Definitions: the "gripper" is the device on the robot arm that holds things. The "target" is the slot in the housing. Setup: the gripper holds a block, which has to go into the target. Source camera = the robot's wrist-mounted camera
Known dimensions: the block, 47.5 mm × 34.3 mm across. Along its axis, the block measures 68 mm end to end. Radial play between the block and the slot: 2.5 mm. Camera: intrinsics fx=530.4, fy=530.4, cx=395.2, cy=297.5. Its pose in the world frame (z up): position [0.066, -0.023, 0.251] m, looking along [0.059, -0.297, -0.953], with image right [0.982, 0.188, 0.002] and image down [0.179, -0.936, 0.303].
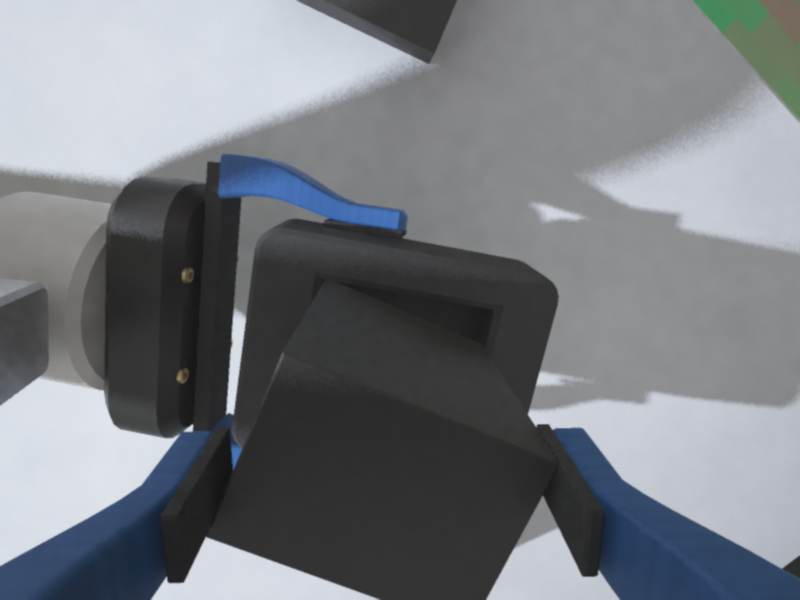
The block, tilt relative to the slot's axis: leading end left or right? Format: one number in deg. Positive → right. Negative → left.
-1

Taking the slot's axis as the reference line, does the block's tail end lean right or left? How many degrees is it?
Right, 1°

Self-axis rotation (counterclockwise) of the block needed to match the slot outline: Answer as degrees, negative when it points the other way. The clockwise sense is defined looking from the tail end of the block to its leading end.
13

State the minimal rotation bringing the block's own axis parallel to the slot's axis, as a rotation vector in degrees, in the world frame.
[2, 0, 0]

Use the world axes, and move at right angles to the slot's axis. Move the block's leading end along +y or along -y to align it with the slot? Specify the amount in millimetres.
0 mm

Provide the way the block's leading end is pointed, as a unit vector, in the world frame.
[-0.01, -0.11, -0.99]

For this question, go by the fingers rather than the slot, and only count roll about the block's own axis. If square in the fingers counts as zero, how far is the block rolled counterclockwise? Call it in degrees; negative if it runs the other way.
-24

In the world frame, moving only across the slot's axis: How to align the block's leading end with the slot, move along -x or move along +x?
+x

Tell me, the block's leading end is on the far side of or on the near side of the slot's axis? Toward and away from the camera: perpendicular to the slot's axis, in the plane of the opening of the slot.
Near side

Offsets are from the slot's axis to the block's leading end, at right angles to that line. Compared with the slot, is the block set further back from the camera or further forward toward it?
Further forward

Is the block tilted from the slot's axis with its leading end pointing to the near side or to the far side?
Far side

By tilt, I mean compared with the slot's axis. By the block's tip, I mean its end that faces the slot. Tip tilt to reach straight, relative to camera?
2° toward the camera.
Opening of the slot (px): (397, 357)
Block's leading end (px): (380, 364)
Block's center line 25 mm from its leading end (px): (381, 398)
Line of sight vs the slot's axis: 20°
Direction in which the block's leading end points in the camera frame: [-0.03, -0.20, 0.98]
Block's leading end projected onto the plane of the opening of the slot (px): (380, 353)
